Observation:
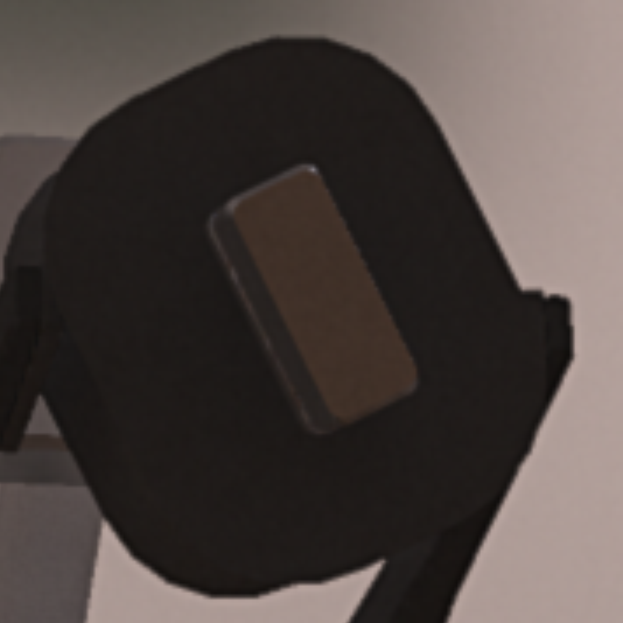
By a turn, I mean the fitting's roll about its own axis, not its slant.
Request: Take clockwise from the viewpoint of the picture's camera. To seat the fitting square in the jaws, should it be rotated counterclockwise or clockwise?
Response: Clockwise
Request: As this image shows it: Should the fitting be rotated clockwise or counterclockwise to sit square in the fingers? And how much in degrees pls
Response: Clockwise, 29 degrees
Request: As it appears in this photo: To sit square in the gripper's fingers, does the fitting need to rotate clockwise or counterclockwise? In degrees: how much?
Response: Clockwise, 29 degrees
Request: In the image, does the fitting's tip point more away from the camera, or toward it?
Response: Toward
